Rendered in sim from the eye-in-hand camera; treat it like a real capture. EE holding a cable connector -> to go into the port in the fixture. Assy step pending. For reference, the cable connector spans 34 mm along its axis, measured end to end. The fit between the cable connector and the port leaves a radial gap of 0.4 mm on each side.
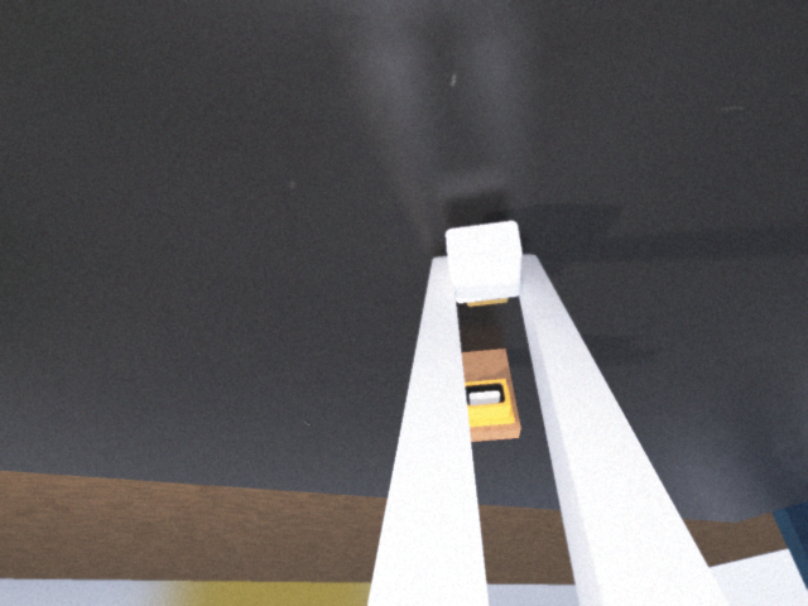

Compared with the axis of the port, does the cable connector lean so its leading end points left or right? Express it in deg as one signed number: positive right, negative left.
+3
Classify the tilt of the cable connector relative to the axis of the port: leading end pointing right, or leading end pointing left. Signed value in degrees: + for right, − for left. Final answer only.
+3
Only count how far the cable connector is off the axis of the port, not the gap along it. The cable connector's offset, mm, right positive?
-1.4 mm
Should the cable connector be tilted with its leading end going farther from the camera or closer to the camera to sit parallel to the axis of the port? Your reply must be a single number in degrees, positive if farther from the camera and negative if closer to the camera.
-11
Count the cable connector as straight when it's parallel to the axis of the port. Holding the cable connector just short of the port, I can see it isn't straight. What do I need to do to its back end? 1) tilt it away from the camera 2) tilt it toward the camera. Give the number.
1
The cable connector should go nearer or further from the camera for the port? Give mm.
Nearer, 19.4 mm.
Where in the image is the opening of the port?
(484,394)
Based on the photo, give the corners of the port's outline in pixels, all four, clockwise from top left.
(463,386), (502,382), (505,402), (466,405)
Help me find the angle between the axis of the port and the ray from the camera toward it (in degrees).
26
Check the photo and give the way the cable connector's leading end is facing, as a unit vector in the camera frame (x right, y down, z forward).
[0.18, 0.43, 0.88]
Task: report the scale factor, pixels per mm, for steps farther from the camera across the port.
2.3
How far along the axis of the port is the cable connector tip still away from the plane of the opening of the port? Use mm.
39.2 mm
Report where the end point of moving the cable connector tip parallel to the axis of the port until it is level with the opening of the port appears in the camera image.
(483,351)
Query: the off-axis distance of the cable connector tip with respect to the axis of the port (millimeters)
19.4
